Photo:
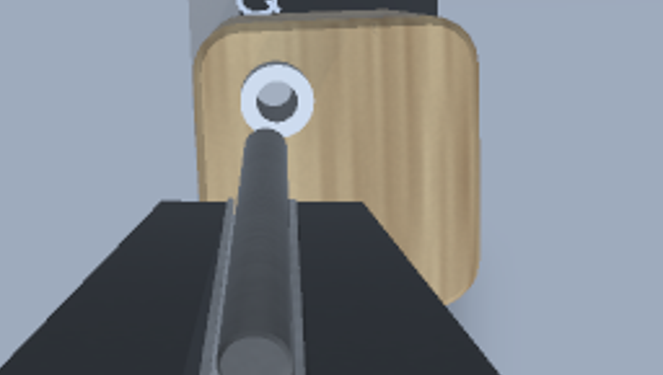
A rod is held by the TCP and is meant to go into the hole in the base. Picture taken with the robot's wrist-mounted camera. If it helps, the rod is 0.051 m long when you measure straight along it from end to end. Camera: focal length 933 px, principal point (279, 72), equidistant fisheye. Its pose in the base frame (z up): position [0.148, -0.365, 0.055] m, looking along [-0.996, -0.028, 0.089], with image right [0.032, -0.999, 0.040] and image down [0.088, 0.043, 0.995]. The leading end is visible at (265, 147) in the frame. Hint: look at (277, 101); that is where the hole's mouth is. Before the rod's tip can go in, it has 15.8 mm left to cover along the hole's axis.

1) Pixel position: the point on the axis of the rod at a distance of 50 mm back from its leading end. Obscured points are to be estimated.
(254, 360)
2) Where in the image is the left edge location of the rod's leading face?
(244, 147)
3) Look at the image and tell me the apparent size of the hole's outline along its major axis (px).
42 px
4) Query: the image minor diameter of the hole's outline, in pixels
41 px
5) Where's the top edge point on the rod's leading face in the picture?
(265, 127)
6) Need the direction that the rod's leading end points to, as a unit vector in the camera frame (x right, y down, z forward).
[0.00, -0.20, 0.98]
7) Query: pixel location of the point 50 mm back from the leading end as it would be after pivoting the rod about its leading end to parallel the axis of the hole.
(279, 280)
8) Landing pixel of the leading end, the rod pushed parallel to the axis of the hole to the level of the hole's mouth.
(263, 127)
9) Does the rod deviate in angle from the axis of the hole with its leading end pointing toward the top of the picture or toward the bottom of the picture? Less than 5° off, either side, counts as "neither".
up
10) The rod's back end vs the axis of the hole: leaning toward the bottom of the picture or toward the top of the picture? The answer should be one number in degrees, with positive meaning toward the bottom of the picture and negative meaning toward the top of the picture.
6
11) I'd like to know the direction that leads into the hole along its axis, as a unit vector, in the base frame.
[-1.00, 0.00, 0.00]
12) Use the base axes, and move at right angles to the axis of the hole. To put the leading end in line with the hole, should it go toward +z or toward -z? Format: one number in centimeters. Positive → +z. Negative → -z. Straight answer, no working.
-0.34
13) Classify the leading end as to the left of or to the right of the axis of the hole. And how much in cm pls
left, 0.18 cm
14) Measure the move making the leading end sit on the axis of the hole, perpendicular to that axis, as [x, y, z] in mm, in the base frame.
[0.0, -1.9, -3.4]
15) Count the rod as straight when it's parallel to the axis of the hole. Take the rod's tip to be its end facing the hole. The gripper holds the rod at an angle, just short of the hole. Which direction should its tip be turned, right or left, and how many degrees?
Left, 2 degrees
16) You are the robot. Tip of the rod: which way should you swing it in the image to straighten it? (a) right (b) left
b
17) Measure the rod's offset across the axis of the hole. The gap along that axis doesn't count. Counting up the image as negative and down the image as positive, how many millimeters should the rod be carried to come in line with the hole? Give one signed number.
-3.5 mm
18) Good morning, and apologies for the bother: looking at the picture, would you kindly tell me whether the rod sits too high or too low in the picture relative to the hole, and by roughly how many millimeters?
Too low, by 3.5 mm
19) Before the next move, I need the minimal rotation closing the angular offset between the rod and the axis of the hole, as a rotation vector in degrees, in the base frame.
[0, 6, -2]
